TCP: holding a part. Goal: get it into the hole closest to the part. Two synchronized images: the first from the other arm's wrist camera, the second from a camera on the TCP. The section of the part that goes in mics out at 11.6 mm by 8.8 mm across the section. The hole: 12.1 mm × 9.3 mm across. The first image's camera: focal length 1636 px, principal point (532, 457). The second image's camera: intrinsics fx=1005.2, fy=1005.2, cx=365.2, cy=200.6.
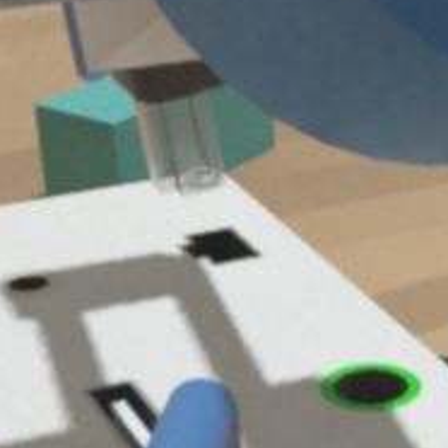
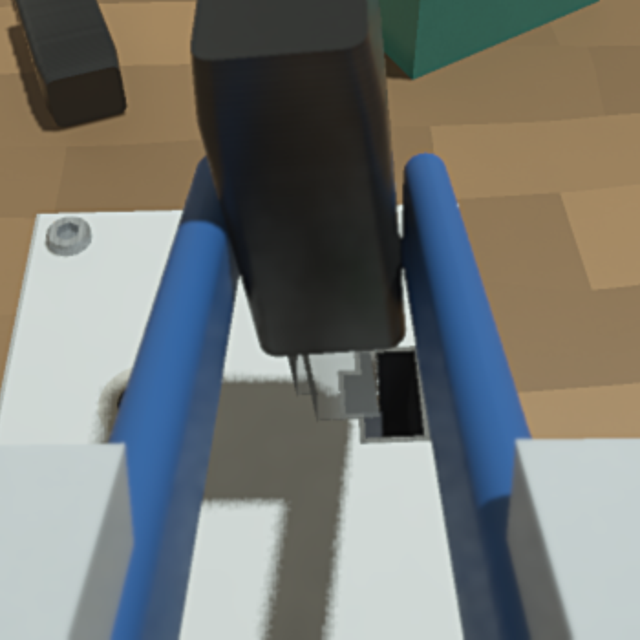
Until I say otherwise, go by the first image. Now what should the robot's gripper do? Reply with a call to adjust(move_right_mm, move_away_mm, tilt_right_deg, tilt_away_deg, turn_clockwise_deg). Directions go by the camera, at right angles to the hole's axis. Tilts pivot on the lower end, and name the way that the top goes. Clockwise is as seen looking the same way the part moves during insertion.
adjust(3.7, 7.2, 7, 1, -2)
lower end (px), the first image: (192, 180)
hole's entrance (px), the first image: (222, 246)
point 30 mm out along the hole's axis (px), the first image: (209, 55)
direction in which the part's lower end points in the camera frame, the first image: [0.08, 0.84, 0.54]
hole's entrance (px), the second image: (391, 393)
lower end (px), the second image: (347, 373)
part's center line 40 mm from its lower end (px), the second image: (299, 97)
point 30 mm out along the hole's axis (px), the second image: (407, 238)
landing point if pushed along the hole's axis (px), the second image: (345, 435)
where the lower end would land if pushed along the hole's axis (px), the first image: (199, 266)

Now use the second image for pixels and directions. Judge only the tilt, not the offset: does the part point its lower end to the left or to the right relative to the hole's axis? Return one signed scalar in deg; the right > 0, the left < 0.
+7

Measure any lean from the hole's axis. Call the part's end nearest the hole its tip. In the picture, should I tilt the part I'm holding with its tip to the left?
Yes
